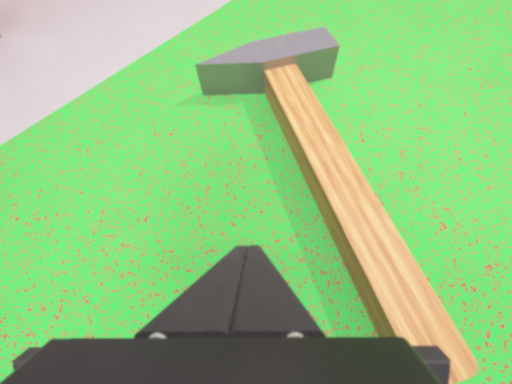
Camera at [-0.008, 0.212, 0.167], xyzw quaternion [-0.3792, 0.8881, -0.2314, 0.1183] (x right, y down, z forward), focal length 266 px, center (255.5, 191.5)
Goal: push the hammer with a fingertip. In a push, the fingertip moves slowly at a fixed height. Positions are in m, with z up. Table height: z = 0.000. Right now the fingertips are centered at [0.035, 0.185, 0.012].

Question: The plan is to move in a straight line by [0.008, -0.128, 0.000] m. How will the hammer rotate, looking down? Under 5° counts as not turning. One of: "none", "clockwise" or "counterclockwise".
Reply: counterclockwise
